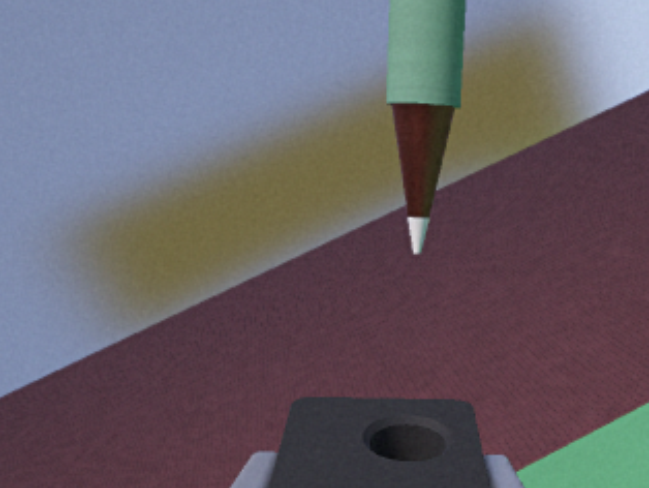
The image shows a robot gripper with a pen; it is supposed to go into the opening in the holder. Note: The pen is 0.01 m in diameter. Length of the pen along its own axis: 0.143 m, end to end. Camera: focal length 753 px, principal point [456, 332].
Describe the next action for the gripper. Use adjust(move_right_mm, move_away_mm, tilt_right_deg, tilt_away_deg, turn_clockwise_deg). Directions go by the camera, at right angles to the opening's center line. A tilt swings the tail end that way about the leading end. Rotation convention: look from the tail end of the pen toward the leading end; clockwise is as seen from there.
adjust(-0.1, -0.6, 0, -10, 0)
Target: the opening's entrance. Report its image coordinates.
[408, 436]
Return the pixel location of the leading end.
[417, 252]
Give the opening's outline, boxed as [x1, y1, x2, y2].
[369, 418, 446, 457]
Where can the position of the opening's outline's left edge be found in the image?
[369, 435]
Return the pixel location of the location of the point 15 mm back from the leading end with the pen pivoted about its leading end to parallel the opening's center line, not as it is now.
[421, 143]
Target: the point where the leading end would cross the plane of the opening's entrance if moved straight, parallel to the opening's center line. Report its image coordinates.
[409, 435]
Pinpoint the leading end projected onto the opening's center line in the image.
[415, 254]
